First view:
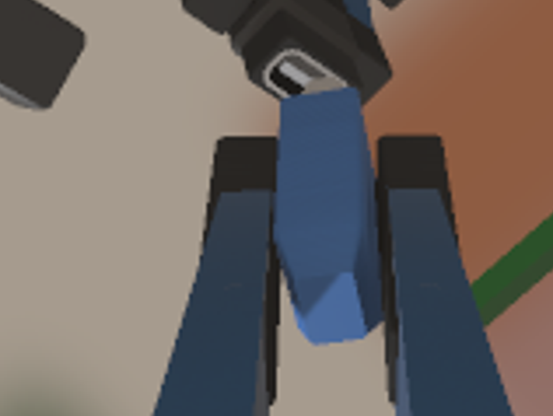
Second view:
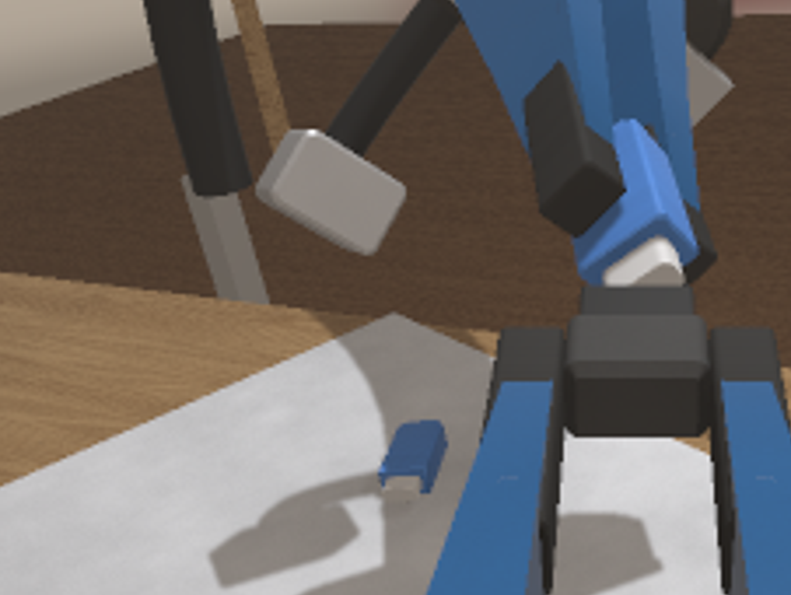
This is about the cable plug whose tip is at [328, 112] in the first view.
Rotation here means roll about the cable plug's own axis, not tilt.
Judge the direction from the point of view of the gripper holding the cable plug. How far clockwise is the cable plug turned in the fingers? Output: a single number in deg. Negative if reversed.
-10
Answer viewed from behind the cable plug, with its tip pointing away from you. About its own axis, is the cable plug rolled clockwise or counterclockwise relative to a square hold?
Counterclockwise
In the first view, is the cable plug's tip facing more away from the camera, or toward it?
Away
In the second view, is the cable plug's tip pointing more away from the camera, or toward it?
Toward
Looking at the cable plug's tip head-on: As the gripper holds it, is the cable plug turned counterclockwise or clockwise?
Clockwise
